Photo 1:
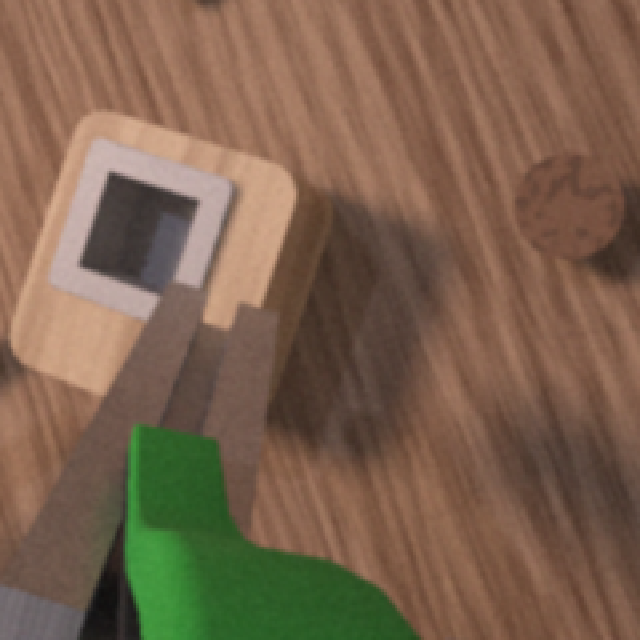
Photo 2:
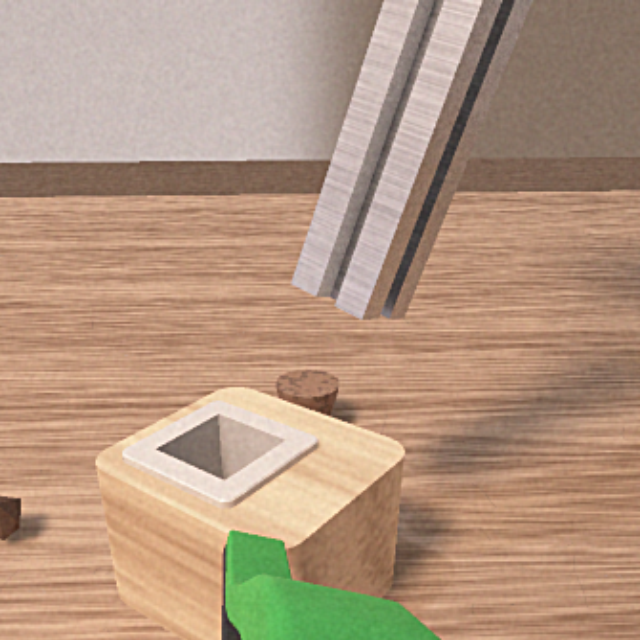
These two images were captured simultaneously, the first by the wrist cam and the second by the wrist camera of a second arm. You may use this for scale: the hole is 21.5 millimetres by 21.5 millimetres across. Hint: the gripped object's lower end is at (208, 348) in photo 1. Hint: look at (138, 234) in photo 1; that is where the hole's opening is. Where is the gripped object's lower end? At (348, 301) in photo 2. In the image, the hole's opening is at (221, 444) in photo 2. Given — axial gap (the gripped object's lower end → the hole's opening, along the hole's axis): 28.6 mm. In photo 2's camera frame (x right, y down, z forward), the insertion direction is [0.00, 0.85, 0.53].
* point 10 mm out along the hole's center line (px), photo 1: (120, 230)
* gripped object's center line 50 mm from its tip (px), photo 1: (171, 459)
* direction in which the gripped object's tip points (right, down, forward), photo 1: [0.07, -0.22, 0.97]
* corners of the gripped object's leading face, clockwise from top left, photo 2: (290, 283), (337, 285), (404, 318), (361, 319)
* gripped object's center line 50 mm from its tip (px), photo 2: (435, 65)
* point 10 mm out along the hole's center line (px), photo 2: (218, 406)
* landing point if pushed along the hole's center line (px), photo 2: (344, 411)
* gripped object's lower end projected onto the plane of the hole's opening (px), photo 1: (251, 345)
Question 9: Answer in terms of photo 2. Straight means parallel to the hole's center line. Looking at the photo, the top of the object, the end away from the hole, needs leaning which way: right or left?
left
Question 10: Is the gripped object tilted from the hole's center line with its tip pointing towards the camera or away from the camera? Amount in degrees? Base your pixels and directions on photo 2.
towards, 6 degrees
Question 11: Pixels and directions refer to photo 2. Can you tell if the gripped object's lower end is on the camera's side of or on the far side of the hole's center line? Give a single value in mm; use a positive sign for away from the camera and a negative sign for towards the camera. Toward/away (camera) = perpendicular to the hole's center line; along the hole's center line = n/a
15.7
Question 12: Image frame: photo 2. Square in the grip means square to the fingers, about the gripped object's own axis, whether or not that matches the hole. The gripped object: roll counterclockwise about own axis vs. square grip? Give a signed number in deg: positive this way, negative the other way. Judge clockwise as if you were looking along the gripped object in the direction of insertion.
-3
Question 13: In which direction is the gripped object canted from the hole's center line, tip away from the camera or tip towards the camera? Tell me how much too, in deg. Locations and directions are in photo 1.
away, 13 degrees
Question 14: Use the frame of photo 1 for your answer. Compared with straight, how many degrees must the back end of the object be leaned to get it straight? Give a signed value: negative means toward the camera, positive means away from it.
+13°
